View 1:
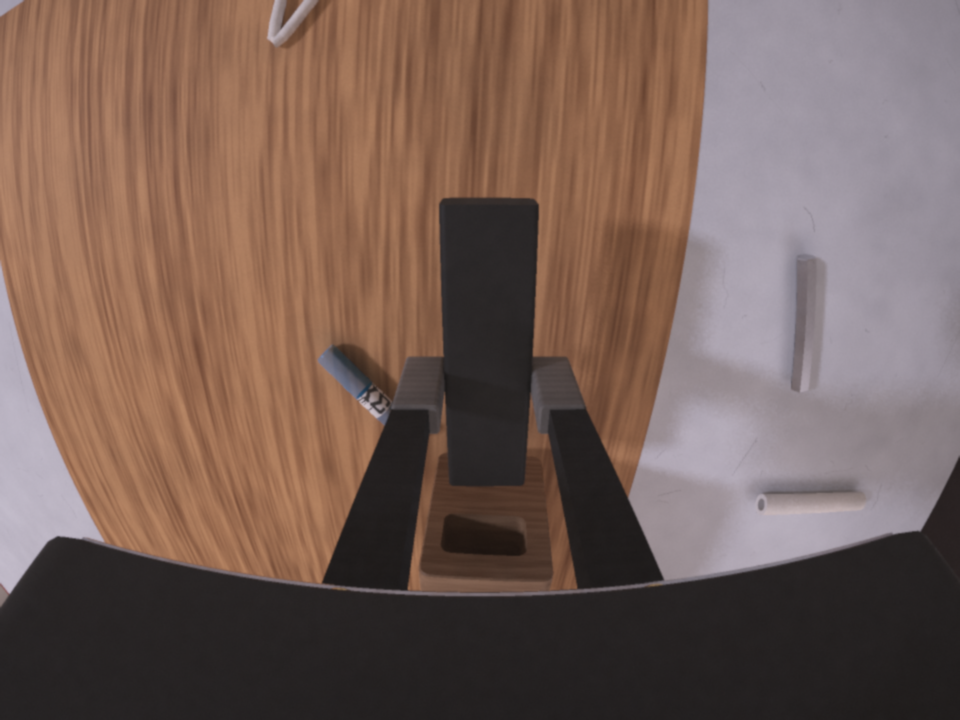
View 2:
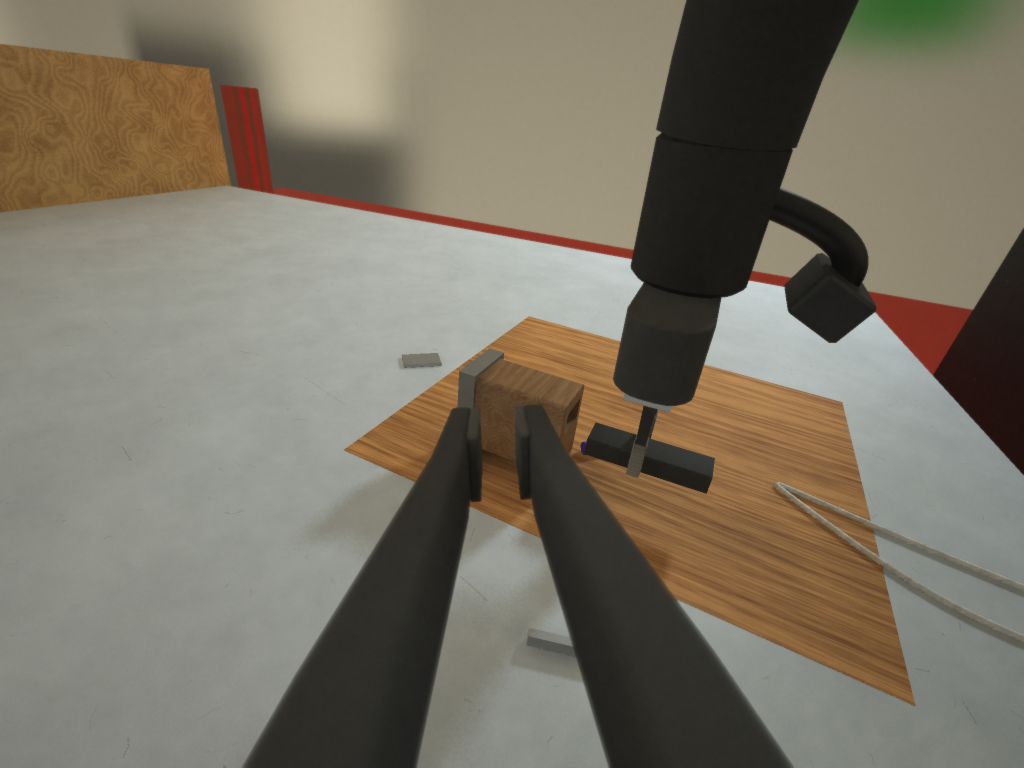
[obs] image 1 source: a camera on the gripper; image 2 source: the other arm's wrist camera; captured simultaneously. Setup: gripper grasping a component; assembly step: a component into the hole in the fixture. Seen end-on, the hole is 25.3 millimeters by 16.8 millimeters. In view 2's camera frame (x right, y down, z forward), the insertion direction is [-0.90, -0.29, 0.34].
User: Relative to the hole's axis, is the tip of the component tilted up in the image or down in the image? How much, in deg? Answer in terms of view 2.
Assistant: Down, 2°
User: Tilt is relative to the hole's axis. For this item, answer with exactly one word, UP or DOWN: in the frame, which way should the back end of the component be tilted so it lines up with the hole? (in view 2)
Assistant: DOWN
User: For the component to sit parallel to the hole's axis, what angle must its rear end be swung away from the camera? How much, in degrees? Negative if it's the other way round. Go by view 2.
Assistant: -1
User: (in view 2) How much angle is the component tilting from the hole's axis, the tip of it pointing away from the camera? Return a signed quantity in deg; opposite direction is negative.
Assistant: -1
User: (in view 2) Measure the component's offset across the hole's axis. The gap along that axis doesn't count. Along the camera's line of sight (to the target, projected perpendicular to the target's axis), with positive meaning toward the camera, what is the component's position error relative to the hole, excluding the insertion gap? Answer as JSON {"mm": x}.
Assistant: {"mm": -7.2}
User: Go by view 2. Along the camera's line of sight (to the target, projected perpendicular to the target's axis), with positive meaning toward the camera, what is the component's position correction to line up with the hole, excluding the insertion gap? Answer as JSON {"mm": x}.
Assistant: {"mm": 7.2}
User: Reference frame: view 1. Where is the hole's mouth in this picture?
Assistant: (484,534)
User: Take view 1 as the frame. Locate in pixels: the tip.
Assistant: (486,471)
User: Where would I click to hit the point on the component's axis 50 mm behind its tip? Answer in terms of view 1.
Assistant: (488,314)
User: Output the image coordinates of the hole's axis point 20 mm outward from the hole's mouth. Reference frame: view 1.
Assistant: (487,484)
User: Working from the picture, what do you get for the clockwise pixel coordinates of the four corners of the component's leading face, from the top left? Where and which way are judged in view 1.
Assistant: (451,457), (521,457), (525,485), (448,486)
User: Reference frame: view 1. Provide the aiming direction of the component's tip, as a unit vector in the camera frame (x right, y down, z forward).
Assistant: [0.00, 0.90, 0.44]
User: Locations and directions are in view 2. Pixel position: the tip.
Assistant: (590,437)
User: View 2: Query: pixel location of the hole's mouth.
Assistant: (572,416)
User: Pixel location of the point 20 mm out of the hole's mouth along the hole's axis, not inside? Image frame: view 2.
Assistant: (600,425)
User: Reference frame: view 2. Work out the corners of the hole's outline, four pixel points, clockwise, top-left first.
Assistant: (580,397), (576,417), (564,435), (568,414)
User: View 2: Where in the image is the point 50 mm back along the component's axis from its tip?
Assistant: (664,461)
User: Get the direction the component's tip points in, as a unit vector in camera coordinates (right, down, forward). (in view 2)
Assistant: [-0.91, -0.27, 0.32]
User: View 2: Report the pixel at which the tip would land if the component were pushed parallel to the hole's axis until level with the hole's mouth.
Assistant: (569,430)
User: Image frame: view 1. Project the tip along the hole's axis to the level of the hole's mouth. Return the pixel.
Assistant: (484,506)
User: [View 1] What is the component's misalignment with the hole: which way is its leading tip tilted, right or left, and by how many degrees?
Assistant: Right, 2 degrees
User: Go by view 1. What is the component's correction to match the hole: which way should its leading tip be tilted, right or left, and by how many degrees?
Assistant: Left, 2 degrees
